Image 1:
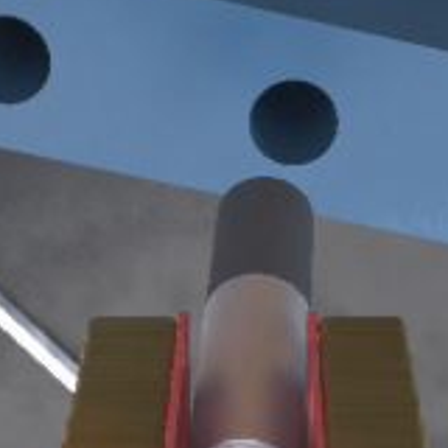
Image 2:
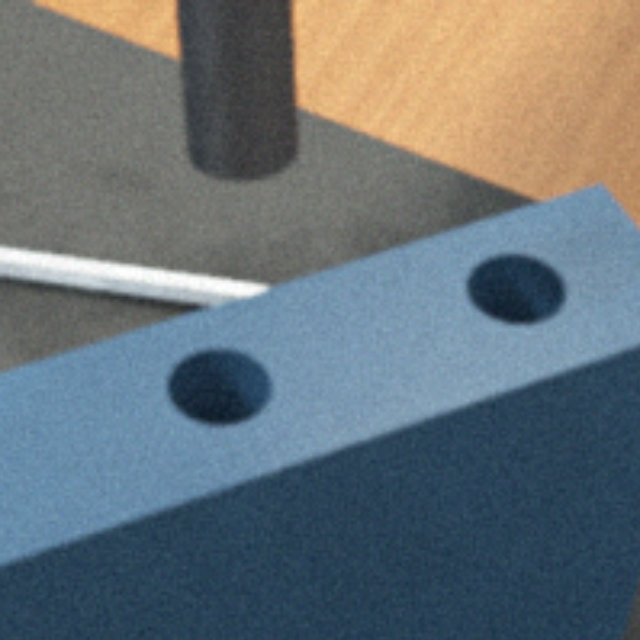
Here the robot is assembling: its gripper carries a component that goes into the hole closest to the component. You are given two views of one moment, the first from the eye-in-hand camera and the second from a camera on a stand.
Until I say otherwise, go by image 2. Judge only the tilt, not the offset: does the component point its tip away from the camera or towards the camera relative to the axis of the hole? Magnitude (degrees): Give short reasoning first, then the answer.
If it were straight, the component would be seen about 50° from end-on
It's seen about 59° from end-on
Its back end leans 59 - 50 = 9° away from the camera, so its tip points towards the camera
So: 9° towards
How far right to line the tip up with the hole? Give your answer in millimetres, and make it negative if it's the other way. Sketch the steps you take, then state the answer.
Tip at (243, 154), hole at (219, 386)
Gap along the axis ≈ 27.9 mm
Pushed straight in, it lands at (240, 367)
Its miss has a component of 20.6 px right
Scale that way ≈ 9.52 px/mm
Offset = 20.6 / 9.52 = 2.2 mm
So: -2.2
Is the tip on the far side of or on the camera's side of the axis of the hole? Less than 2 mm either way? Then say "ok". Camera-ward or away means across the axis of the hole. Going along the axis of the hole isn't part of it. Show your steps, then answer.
Image 2: tip at (243, 154), hole at (219, 386)
Image 1: tip at (265, 216), hole at (293, 123)
Let g be the gap along the axis, d the offset away from image 2's camera, and s the offset to the right in image 2
s ≈ 2.2 mm
In image 2 it looks 21.4 mm out along the axis: 0.69 g + 0.72 d - 0.01 s = 21.4
In image 1 it looks -3.5 mm across the axis (right is positive): -0.66 d - 0.75 s = -3.5
Solving: g = 28.1 mm, d = 2.8 mm
So: Far side
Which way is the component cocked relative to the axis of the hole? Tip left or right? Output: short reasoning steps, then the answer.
Tip at (243, 154)
10 mm back along its center line: (237, 54)
If it were straight, that would be at (245, 64)
The difference has a component of 7.6 px left
At about 11.15 px/mm, that's 7.6 / 11.15 = 0.7 mm
Its back end leans asin(0.7 / 10) = 4° that way, so its tip points right
So: Right
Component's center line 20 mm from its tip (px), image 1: (256, 325)
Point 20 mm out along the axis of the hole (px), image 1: (296, 182)
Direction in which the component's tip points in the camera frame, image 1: [0.04, -0.63, 0.77]
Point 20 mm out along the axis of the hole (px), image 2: (220, 239)
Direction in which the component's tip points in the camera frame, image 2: [0.03, 0.67, 0.74]
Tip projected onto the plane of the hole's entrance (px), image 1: (265, 130)
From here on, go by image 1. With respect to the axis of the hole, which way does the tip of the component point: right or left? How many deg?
3° right
